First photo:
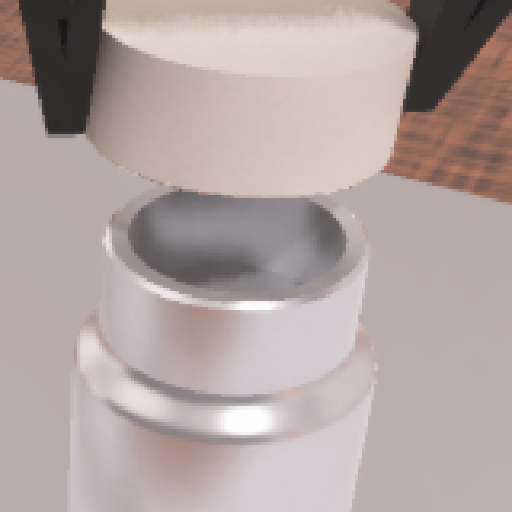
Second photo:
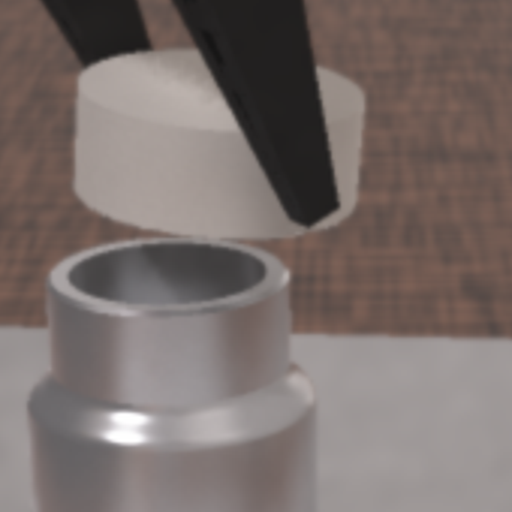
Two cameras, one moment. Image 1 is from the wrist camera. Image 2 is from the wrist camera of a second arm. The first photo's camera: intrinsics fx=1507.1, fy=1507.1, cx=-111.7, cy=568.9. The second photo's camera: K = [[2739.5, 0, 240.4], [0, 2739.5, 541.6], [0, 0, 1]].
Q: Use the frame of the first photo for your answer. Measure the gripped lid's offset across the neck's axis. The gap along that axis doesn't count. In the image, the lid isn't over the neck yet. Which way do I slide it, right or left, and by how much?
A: Right, 1 mm
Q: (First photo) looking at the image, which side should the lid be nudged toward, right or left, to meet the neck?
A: right
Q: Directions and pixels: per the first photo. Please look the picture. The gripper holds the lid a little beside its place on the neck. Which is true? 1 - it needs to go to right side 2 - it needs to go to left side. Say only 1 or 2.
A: 1
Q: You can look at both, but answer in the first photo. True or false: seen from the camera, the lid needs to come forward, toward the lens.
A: True
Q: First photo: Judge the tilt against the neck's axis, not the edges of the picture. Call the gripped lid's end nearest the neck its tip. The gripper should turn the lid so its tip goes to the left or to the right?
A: So the tip goes to the right.
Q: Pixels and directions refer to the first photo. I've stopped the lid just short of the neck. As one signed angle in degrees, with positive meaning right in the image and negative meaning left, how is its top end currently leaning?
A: 3°
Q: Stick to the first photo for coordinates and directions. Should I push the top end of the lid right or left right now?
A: Left
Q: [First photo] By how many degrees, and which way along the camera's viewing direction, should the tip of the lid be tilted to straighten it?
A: 4° away from the camera
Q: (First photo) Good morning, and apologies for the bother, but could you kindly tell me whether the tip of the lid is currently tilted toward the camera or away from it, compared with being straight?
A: Toward
